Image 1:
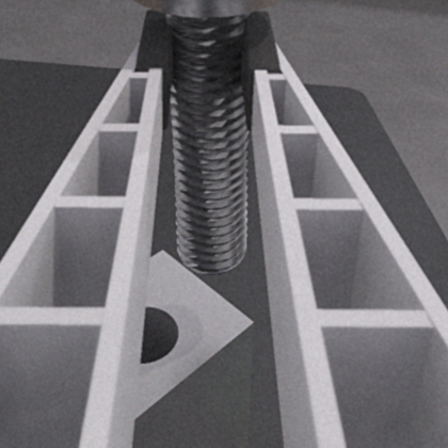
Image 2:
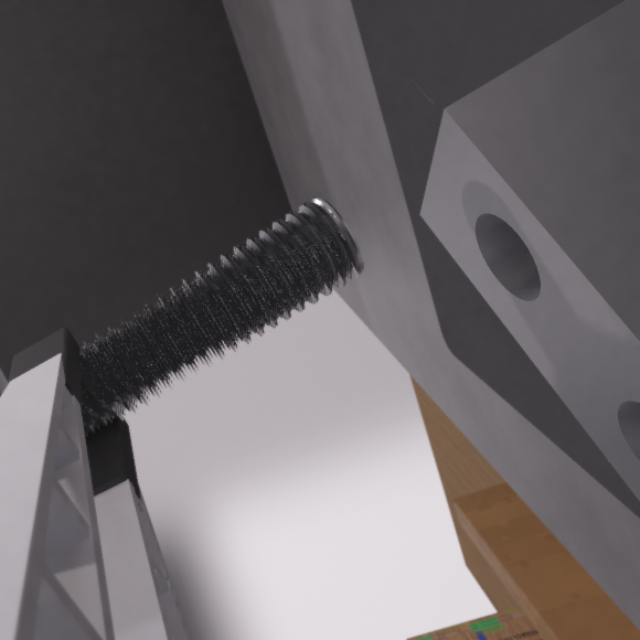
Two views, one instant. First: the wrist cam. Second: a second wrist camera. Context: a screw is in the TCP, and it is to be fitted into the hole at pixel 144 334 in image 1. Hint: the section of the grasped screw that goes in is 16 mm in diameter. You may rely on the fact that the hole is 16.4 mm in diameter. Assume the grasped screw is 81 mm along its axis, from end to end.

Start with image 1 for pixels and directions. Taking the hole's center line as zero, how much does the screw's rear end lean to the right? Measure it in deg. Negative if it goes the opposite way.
-1

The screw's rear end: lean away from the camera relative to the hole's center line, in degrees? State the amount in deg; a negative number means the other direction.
-2

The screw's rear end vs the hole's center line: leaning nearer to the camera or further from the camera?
nearer

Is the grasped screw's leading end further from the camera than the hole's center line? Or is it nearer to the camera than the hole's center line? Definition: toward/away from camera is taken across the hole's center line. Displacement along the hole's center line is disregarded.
further

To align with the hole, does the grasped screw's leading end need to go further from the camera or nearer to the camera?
nearer
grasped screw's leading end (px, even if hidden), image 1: x=211, y=250
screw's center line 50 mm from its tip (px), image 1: x=209, y=62
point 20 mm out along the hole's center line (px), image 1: x=140, y=271
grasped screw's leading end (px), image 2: x=338, y=235
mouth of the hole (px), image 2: x=506, y=257
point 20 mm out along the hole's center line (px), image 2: x=392, y=320
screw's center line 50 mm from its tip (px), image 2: x=87, y=390
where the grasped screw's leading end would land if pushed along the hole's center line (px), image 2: x=457, y=166
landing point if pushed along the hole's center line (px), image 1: x=211, y=315

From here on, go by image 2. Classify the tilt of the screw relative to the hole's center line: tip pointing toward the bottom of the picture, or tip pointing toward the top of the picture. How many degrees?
up, 2°

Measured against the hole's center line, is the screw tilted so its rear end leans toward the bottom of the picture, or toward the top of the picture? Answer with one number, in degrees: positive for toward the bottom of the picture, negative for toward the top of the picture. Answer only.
2
